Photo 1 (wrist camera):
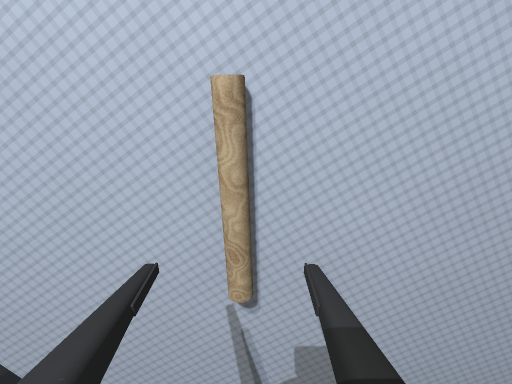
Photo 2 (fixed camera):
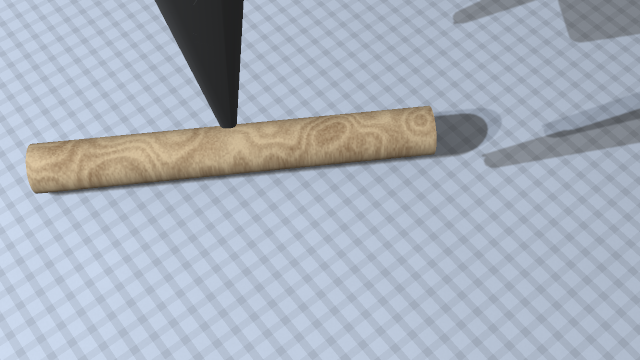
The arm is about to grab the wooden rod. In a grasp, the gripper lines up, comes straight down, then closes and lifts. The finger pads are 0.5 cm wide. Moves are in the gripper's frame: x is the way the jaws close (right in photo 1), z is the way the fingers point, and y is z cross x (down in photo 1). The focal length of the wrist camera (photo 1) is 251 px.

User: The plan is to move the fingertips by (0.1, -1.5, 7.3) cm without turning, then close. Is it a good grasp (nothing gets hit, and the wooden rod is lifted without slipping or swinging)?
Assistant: Yes

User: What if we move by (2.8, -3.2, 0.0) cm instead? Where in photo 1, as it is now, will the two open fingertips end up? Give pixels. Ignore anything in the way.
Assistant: (215, 204) and (375, 205)

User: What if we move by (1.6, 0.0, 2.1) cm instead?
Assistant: (202, 242) and (326, 243)

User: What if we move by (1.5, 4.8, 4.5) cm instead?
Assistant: (210, 283) and (307, 283)

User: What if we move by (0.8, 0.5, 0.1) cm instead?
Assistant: (178, 274) and (319, 274)
